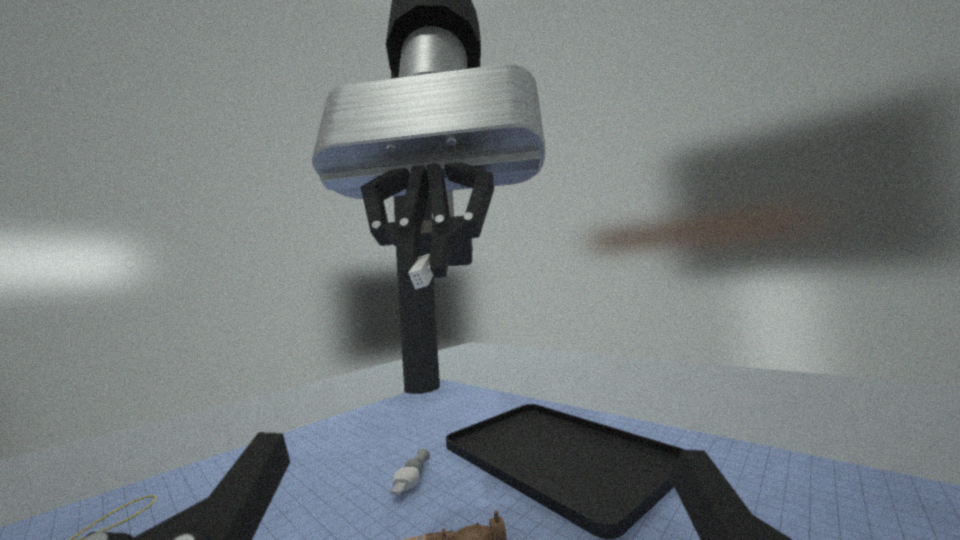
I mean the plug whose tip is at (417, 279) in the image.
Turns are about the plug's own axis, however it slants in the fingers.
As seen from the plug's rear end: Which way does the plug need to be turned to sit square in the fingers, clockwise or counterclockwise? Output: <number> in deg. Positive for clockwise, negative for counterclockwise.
-12.3
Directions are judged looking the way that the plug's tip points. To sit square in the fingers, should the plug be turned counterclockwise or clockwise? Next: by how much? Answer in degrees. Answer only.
Counterclockwise, 12.3 degrees
